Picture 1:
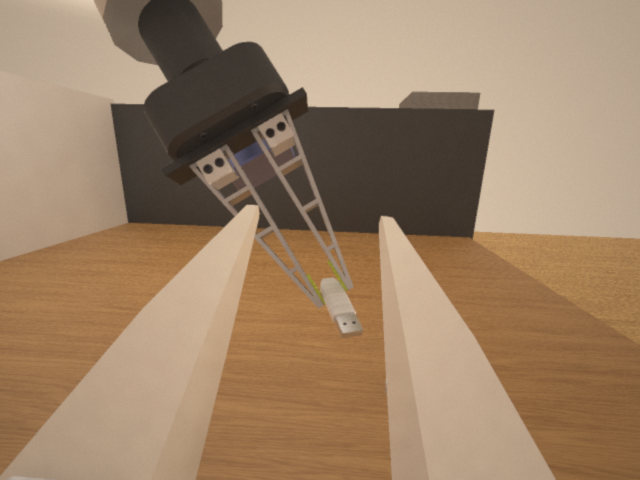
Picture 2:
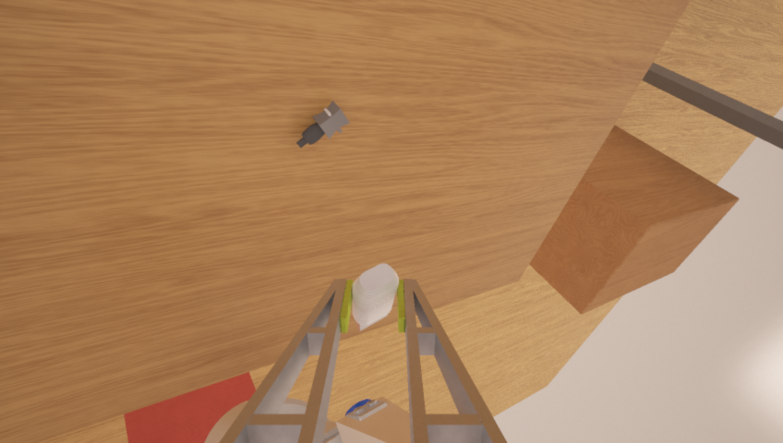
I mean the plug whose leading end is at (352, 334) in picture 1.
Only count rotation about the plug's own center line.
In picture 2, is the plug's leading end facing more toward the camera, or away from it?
away
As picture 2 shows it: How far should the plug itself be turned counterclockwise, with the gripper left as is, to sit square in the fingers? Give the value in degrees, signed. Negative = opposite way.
-31
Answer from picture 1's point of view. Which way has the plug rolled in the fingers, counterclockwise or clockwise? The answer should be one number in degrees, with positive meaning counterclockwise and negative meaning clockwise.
-31
